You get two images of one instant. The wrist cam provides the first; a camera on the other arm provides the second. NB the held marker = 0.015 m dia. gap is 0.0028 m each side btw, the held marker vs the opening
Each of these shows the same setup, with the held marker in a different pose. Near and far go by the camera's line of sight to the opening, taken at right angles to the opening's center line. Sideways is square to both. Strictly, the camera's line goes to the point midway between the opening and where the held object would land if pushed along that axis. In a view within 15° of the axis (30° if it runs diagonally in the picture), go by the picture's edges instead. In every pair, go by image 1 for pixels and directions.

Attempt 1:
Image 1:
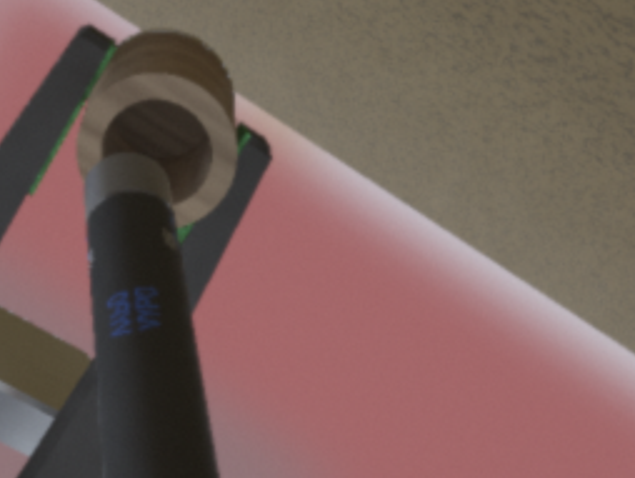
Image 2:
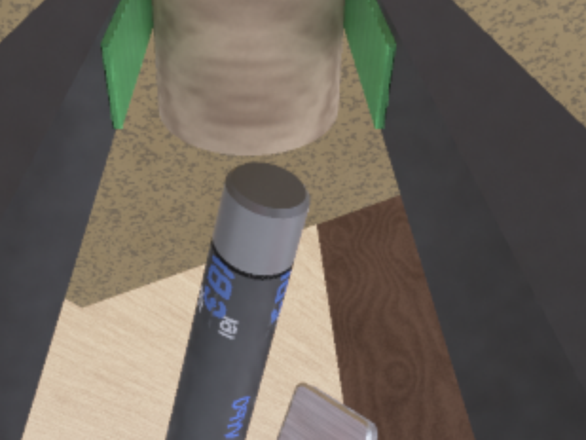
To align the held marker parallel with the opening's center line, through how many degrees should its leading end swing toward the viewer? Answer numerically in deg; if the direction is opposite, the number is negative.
-9.7

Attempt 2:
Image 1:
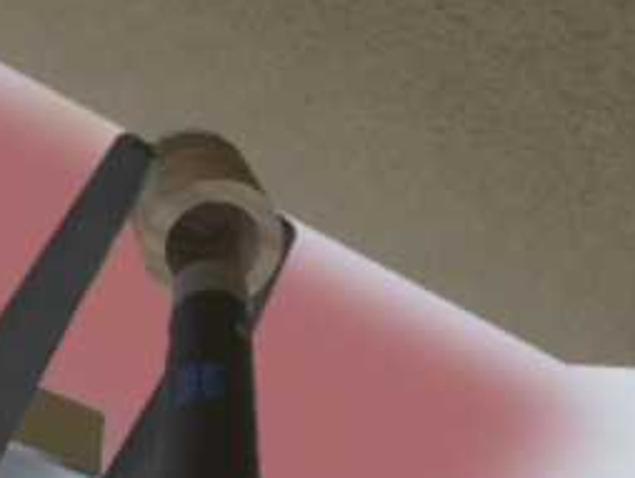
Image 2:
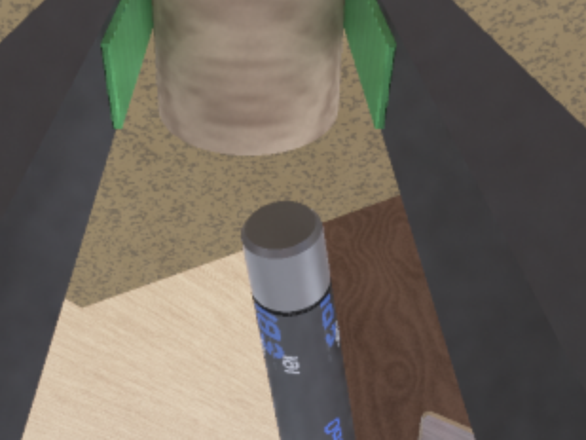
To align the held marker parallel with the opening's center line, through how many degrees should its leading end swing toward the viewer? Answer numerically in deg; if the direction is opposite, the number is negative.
4.2

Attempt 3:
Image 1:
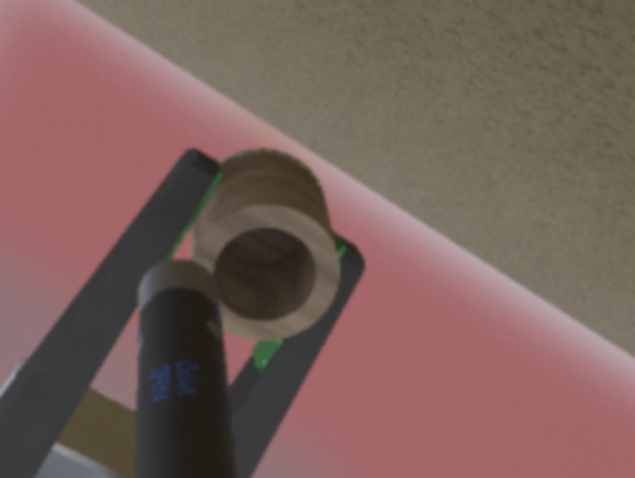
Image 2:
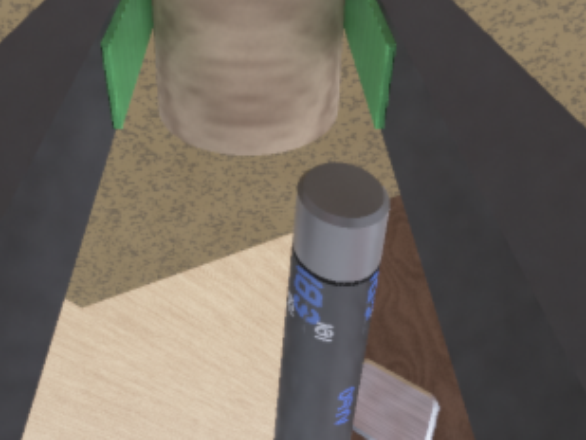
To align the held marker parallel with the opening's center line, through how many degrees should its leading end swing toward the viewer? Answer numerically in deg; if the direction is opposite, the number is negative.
-0.2
